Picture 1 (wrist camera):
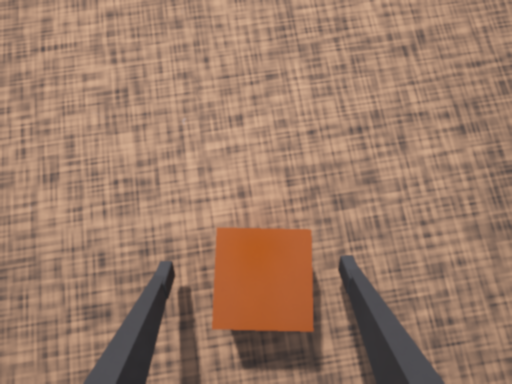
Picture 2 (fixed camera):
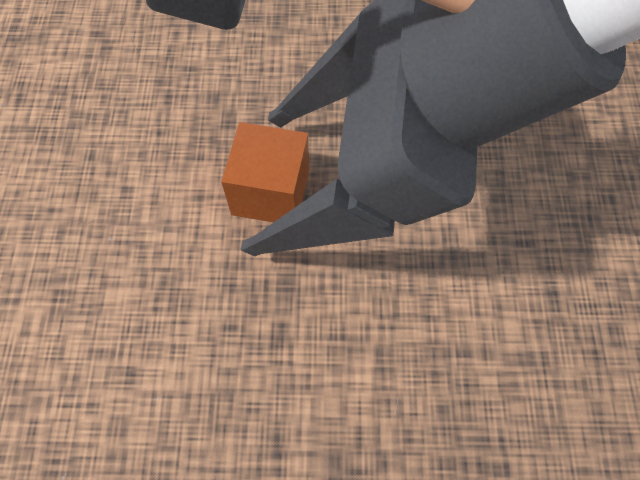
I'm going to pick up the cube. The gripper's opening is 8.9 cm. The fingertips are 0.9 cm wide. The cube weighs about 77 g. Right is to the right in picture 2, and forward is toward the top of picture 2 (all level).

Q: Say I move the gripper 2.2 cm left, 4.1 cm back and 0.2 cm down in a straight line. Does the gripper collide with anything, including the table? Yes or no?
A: Yes
